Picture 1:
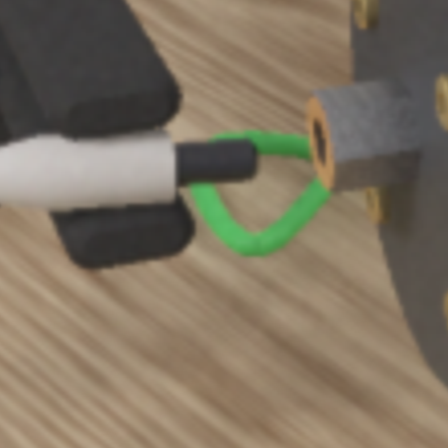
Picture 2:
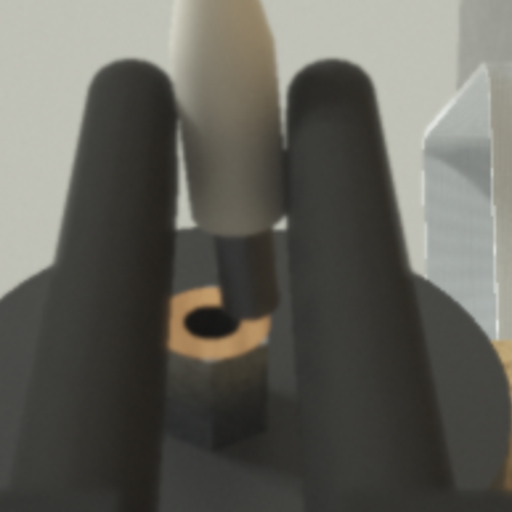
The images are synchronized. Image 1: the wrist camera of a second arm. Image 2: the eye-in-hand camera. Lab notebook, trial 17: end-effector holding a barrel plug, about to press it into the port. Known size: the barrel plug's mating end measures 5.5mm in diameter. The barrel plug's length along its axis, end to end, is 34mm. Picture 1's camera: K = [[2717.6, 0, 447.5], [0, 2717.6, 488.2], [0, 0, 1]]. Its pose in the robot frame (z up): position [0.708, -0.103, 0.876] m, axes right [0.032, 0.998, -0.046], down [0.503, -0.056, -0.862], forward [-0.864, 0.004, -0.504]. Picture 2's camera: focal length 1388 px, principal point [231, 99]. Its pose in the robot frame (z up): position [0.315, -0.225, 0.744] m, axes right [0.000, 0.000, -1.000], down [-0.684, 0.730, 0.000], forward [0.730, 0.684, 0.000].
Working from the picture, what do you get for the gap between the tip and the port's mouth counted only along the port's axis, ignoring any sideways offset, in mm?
6.7 mm
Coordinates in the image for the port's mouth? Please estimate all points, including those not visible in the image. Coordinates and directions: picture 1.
[320, 142]
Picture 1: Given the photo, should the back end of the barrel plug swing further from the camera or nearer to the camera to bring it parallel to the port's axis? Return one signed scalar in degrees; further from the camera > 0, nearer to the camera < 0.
2
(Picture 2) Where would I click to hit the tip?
[251, 309]
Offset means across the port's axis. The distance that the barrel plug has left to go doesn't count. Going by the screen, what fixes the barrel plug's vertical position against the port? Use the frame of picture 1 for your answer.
Bring it higher
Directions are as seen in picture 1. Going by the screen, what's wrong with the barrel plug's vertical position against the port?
It's low
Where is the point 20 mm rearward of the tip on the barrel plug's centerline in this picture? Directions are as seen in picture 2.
[230, 119]
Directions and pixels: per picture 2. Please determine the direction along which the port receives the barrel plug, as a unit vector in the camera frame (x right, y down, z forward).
[0.00, 0.89, 0.46]
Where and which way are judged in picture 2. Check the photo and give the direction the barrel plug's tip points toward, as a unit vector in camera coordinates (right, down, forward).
[0.10, 0.88, 0.46]
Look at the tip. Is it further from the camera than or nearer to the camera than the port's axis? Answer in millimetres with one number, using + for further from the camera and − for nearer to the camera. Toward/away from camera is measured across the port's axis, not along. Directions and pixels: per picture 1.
7.9
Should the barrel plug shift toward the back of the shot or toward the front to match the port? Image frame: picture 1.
Toward the front
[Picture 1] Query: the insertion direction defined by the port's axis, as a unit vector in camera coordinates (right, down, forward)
[0.95, -0.19, 0.24]
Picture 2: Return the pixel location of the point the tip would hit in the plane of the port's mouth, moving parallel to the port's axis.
[250, 367]
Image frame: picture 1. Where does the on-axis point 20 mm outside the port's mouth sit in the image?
[159, 169]
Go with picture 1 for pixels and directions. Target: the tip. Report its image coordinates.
[255, 159]
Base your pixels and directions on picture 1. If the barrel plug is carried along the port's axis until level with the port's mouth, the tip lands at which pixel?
[308, 150]
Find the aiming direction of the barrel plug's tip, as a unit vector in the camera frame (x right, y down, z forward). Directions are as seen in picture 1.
[0.95, -0.10, 0.28]
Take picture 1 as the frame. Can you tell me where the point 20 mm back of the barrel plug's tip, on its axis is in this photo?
[95, 170]
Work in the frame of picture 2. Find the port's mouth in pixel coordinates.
[211, 322]
